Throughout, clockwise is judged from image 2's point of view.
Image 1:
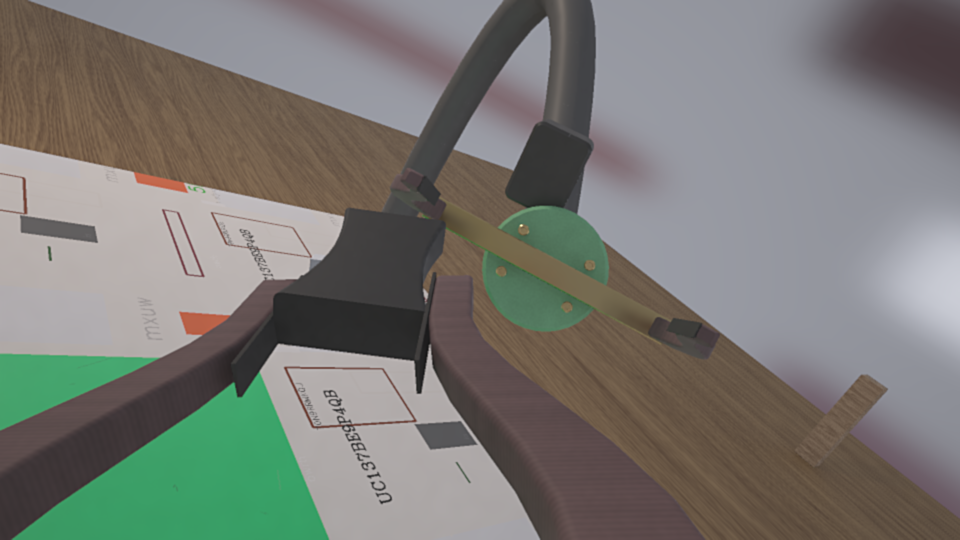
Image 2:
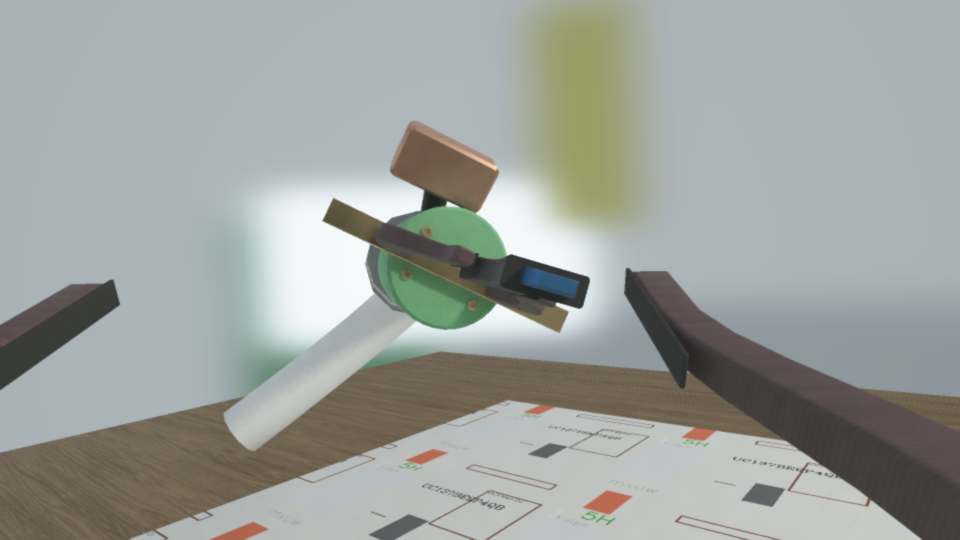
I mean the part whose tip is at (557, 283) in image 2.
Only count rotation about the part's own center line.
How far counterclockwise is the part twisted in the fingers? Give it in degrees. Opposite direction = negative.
+10

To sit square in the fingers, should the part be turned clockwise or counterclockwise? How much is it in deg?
Clockwise, 10°
